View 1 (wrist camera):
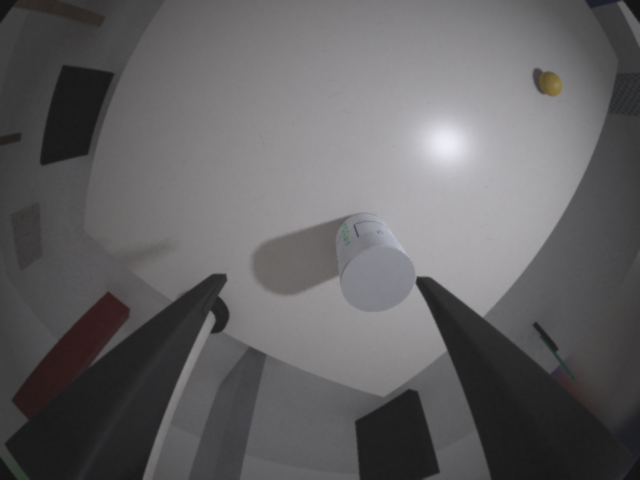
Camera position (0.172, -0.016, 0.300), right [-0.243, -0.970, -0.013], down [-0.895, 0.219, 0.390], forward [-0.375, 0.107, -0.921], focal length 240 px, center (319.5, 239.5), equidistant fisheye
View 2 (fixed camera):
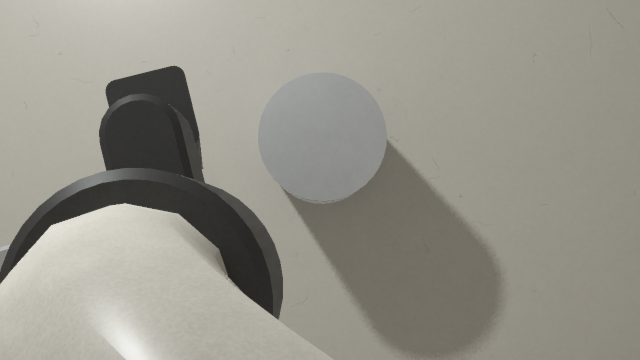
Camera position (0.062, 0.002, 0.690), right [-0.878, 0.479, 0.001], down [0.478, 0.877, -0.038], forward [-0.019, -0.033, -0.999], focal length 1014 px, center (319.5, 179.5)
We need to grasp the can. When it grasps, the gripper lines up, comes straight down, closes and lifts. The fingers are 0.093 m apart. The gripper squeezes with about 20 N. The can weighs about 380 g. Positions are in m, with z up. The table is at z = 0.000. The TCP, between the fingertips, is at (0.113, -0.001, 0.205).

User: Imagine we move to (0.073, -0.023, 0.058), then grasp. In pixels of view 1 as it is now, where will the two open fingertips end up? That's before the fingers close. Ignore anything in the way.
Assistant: (308, 232) and (392, 234)

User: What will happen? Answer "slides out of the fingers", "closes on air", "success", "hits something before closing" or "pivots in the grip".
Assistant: hits something before closing

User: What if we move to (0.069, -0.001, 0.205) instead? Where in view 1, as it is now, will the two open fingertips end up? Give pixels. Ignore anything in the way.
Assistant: (259, 339) and (417, 338)

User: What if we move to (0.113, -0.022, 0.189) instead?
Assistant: (271, 254) and (440, 255)

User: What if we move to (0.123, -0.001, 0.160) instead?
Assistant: (245, 228) and (391, 230)

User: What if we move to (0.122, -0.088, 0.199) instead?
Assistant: (400, 215) and (535, 223)

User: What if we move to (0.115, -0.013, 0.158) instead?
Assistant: (267, 234) and (409, 236)

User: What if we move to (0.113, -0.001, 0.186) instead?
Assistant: (238, 258) and (405, 261)

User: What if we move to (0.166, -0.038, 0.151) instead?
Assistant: (283, 145) and (429, 152)
